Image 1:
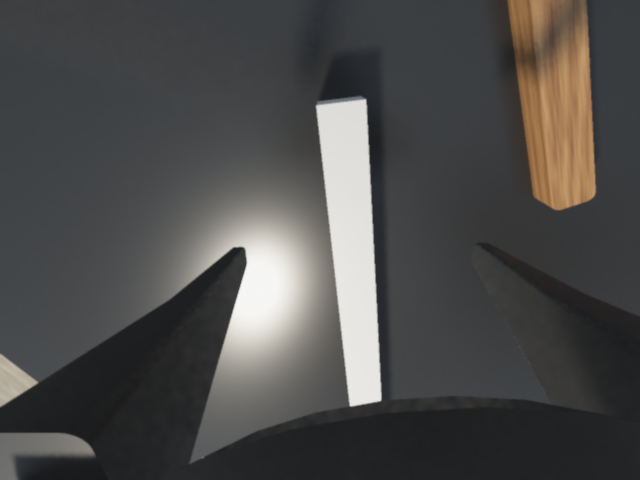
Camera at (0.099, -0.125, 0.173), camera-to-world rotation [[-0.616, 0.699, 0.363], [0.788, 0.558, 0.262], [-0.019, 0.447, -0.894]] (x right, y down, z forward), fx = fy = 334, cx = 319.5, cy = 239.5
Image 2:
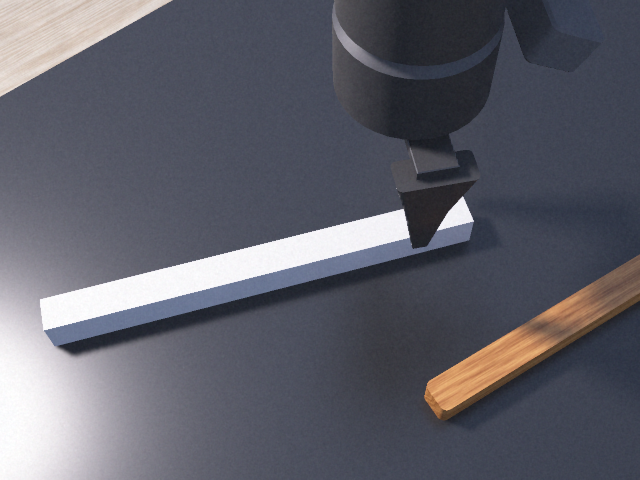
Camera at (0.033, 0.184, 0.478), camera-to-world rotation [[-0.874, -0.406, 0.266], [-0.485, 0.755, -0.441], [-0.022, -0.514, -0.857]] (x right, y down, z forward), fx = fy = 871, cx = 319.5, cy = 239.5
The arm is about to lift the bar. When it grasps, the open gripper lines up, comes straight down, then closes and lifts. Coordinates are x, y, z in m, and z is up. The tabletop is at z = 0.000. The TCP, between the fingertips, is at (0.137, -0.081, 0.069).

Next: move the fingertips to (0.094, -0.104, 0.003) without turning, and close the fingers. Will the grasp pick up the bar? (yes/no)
yes

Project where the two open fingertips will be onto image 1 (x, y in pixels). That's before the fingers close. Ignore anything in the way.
(284, 96) and (457, 90)

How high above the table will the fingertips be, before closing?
0.003 m

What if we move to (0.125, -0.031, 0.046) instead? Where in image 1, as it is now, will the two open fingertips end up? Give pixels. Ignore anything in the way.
(366, 271) and (548, 268)

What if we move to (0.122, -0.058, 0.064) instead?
(322, 252) and (541, 249)

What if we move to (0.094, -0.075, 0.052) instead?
(334, 158) and (561, 152)
